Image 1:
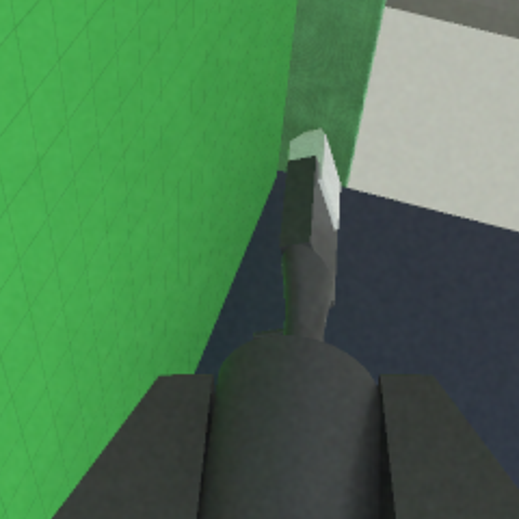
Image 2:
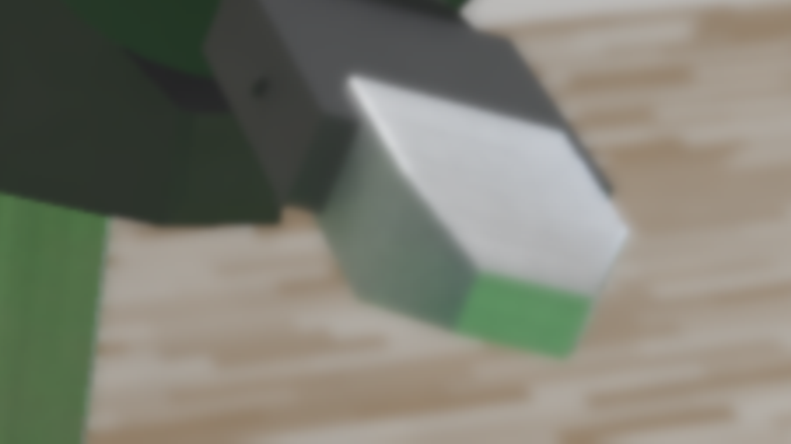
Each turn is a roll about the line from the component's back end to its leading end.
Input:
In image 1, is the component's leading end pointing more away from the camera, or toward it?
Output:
Away
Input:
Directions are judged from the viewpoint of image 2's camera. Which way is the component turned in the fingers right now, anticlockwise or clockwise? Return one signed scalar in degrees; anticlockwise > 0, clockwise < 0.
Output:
-16
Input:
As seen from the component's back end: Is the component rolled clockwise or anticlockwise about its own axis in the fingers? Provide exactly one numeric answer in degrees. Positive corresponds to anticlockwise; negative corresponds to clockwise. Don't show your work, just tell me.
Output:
16
